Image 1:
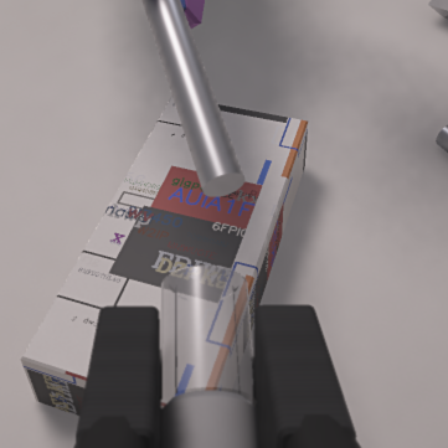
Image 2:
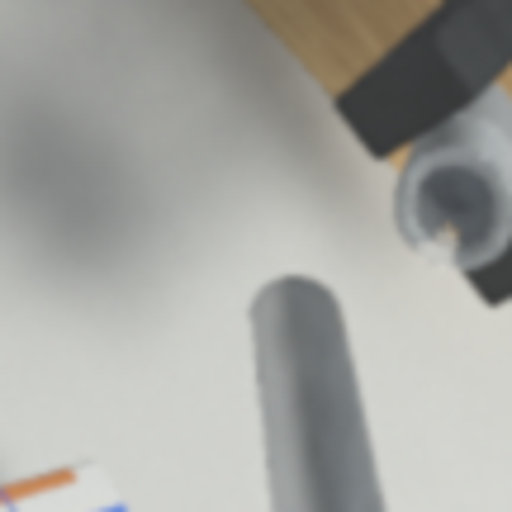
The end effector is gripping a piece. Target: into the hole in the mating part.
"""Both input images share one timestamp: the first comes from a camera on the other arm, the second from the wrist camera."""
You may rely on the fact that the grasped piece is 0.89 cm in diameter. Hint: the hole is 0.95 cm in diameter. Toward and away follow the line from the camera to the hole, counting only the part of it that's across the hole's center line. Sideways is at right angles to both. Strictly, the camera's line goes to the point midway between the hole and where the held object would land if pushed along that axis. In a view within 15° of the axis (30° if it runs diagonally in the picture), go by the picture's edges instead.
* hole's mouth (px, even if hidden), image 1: (204, 284)
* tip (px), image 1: (223, 185)
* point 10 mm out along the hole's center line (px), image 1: (202, 230)
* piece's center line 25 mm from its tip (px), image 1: (191, 90)
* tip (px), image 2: (297, 318)
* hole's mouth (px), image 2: (454, 210)
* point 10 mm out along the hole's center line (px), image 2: (449, 232)
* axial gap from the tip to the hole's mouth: 28.3 mm
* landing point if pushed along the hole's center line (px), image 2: (334, 242)
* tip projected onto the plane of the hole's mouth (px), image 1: (231, 318)
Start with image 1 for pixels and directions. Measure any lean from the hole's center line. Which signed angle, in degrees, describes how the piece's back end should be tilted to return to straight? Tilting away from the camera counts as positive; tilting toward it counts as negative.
+5°
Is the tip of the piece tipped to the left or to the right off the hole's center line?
right
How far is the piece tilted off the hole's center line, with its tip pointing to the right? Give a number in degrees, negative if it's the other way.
14
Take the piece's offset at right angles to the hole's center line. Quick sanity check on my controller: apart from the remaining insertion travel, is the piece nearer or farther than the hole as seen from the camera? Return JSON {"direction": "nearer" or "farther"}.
{"direction": "farther"}
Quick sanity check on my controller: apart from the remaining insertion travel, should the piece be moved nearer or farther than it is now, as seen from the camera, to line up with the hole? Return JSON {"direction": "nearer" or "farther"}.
{"direction": "nearer"}
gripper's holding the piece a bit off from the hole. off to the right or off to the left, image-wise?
to the right
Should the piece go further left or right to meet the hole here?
left
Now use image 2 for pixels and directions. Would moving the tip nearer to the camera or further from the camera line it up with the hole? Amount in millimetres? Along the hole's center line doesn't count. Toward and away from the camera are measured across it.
nearer, 9.1 mm
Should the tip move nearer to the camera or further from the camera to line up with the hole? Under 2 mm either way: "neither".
nearer
